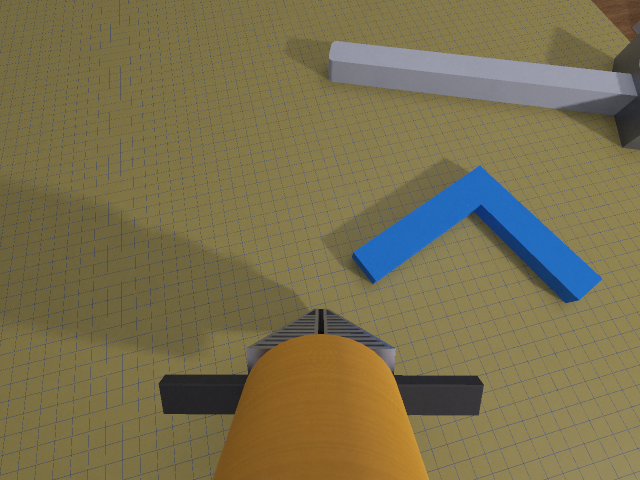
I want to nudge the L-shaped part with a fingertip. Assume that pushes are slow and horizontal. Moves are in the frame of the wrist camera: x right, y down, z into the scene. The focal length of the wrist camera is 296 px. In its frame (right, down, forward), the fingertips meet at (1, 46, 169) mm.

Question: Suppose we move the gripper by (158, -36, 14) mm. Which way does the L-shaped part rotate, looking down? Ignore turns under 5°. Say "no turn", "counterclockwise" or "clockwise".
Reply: counterclockwise

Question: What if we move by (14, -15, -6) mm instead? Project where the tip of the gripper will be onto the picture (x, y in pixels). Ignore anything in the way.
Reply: (346, 297)

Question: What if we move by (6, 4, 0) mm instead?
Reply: (332, 328)
